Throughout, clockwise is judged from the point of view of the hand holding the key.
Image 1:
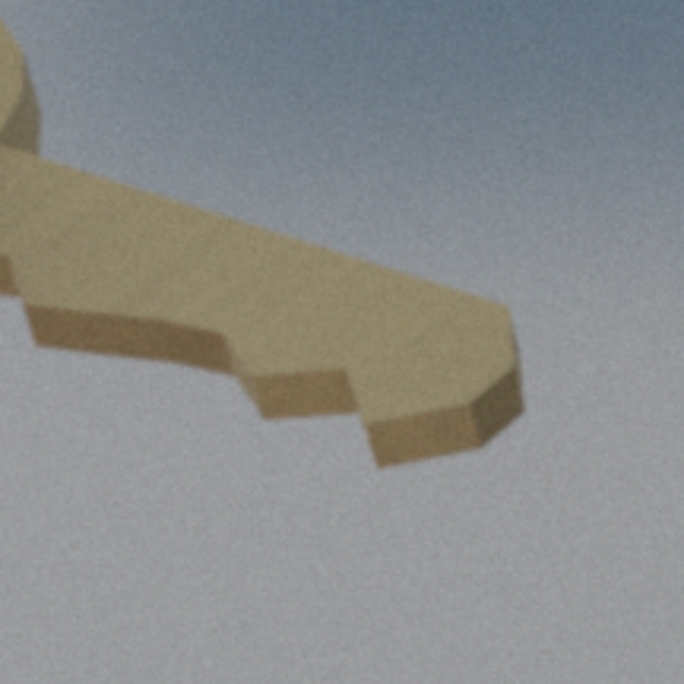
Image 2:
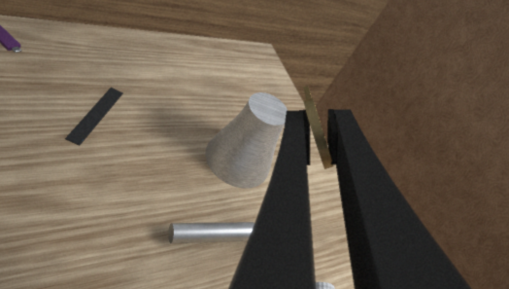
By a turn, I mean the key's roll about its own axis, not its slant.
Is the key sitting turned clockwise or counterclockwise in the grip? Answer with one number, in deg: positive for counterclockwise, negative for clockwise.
17
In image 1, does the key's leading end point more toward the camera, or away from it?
Toward
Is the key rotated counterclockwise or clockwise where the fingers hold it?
Counterclockwise
